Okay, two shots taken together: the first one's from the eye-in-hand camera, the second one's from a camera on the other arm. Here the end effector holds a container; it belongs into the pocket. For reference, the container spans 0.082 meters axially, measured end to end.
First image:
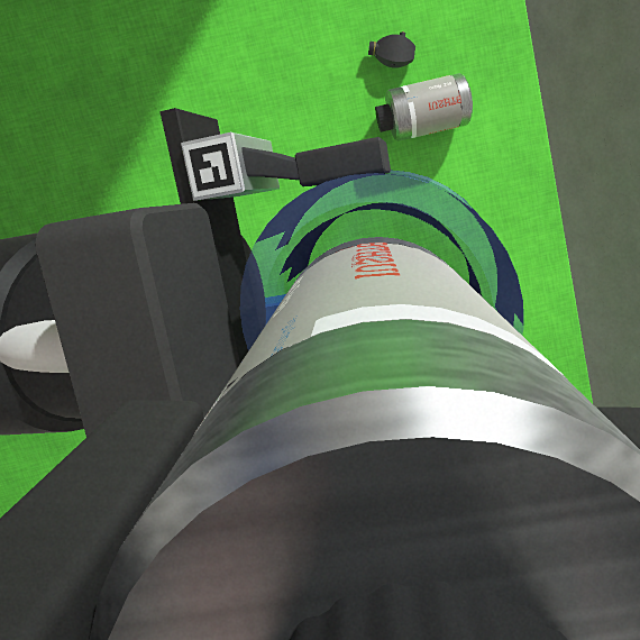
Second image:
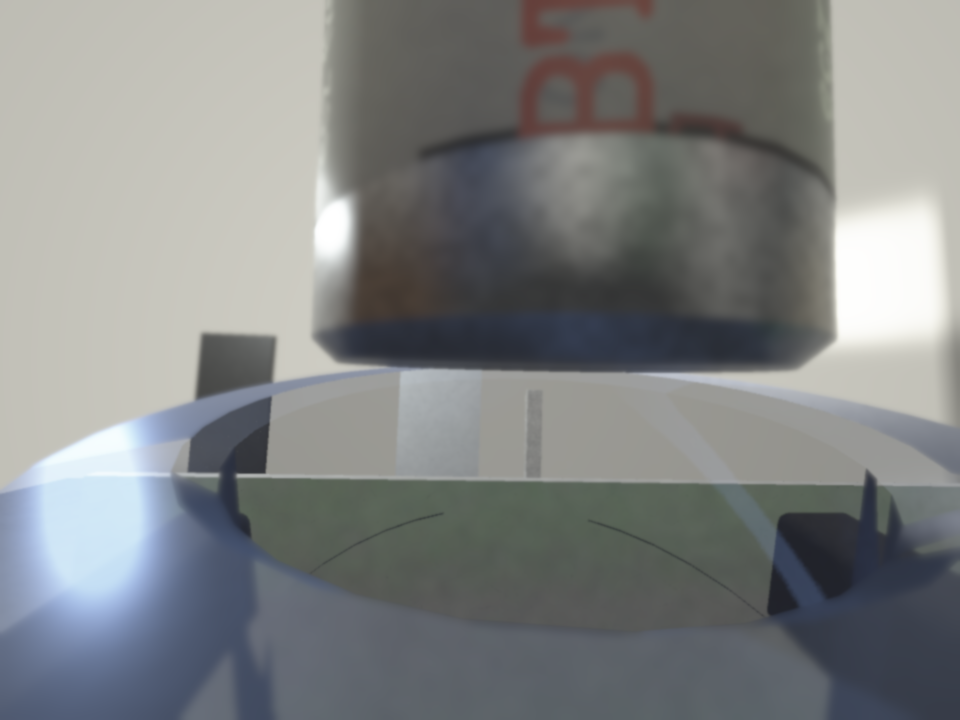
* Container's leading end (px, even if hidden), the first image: (377, 330)
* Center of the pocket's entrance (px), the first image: (373, 317)
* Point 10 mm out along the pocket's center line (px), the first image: (368, 332)
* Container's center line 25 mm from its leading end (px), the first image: (383, 383)
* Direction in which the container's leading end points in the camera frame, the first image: [0.00, -0.14, 0.99]
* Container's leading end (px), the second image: (540, 368)
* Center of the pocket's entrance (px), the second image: (521, 399)
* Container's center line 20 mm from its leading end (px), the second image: (543, 194)
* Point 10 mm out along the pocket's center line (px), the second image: (522, 308)
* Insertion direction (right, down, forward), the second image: [0.00, 0.99, 0.11]
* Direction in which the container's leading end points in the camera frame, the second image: [-0.02, 1.00, -0.05]
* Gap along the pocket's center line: 3.4 mm
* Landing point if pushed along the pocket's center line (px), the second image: (540, 397)
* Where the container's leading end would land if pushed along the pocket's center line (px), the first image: (379, 325)
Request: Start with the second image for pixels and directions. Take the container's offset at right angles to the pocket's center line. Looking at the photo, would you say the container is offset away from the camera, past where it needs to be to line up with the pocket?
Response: Yes
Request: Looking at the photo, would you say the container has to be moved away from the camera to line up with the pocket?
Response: No
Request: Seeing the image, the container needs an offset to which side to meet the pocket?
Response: The left
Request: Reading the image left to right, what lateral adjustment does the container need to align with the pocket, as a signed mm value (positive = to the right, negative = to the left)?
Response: -2.1 mm
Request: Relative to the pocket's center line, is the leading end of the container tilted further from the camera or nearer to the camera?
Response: Nearer
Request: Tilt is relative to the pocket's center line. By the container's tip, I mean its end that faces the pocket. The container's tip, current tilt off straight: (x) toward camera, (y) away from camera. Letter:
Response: x
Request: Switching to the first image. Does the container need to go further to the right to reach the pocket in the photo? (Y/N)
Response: N
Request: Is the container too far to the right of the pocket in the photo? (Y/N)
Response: Y
